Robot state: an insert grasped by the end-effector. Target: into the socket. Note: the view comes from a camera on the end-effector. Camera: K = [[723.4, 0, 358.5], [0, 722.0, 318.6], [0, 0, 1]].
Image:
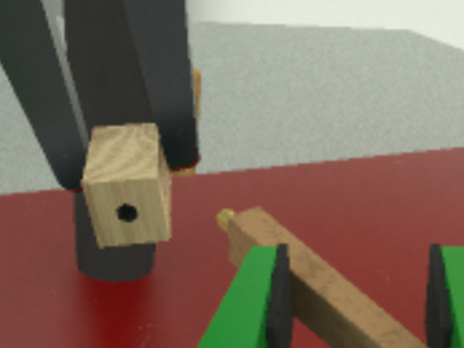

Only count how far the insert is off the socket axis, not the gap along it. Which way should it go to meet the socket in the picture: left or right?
Left
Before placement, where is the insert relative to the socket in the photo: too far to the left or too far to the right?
It's too far to the right.
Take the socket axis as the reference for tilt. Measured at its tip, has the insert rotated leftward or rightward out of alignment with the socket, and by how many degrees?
Leftward, 29°
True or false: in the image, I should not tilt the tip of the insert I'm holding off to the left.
True
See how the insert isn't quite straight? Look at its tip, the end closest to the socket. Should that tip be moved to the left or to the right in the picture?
Right
